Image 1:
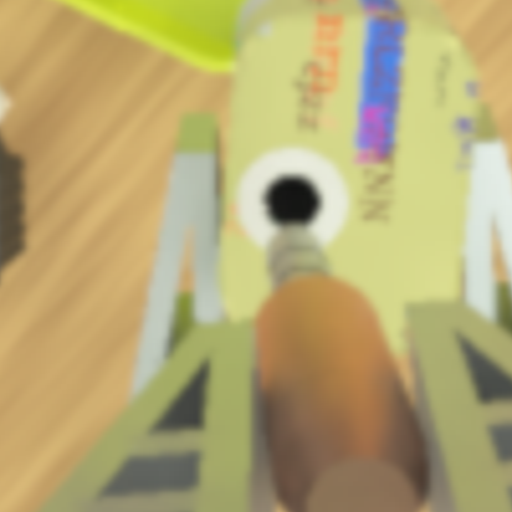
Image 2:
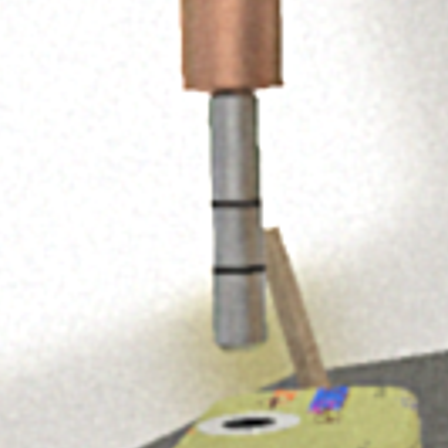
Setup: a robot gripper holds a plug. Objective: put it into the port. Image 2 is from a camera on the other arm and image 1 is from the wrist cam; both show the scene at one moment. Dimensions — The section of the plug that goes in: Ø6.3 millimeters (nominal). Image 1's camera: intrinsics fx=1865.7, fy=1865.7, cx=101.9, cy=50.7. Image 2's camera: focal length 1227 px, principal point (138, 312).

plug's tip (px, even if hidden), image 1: (293, 251)
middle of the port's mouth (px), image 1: (292, 202)
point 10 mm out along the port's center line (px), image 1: (293, 225)
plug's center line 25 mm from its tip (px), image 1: (312, 321)
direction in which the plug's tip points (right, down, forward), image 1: [0.03, -0.16, 0.99]
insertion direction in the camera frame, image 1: [0.08, -0.17, 0.98]
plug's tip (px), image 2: (240, 349)
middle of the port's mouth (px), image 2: (248, 423)
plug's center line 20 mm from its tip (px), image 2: (235, 177)
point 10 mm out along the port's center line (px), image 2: (241, 341)
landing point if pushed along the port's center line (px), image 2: (247, 428)
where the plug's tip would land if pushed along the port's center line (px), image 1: (292, 228)
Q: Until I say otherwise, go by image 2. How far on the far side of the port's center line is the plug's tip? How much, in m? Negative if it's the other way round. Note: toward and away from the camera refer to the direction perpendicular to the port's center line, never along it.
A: -0.0031
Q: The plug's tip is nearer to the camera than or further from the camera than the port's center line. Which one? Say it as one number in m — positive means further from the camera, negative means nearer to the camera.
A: -0.0031
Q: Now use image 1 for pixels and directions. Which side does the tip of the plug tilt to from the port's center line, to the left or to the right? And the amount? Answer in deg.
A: 3° left
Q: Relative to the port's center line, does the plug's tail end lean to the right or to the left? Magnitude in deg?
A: 3° right
